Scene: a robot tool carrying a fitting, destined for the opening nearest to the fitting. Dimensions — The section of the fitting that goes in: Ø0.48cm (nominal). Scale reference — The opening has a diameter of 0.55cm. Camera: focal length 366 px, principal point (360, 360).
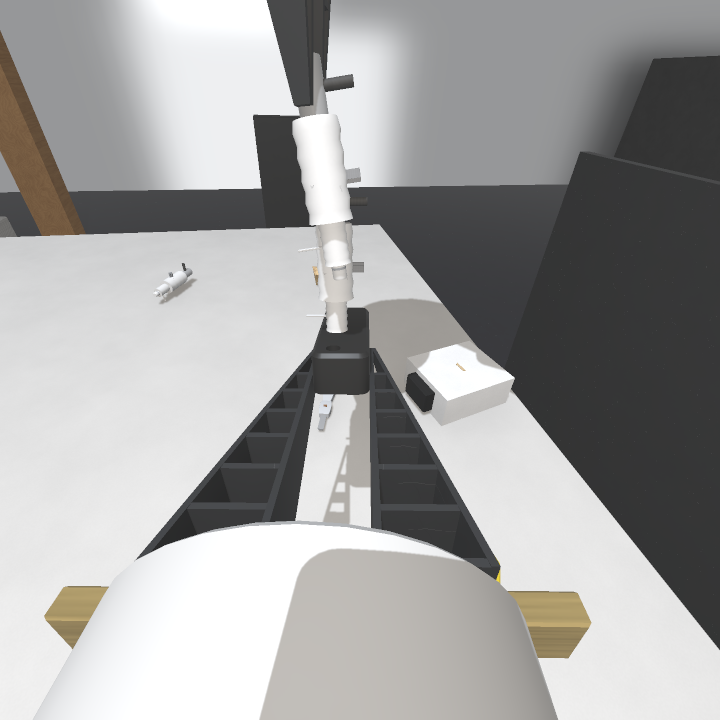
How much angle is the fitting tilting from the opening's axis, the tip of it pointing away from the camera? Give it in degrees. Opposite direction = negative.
1

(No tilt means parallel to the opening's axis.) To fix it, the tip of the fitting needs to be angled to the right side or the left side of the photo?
It needs to be angled to the left side.

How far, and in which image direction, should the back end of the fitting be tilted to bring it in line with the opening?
8° to the right

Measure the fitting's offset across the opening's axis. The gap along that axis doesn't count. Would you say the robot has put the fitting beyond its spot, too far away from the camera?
Yes

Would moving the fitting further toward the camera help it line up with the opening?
Yes

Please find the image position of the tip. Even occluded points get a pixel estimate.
(340, 278)

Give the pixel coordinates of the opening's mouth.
(333, 348)

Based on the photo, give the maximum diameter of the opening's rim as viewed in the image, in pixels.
15

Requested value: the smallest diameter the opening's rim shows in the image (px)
6

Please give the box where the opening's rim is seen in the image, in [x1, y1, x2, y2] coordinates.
[325, 345, 340, 351]

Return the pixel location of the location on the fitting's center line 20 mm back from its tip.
(330, 217)

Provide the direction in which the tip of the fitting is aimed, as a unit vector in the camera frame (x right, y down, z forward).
[0.14, 0.89, 0.43]

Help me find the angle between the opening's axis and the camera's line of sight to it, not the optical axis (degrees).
68

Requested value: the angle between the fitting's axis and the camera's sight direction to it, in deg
77

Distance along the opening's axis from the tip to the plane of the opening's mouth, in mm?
25.0 mm

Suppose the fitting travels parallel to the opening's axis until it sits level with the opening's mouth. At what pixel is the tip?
(342, 345)

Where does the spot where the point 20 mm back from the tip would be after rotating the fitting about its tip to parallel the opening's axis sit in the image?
(338, 216)
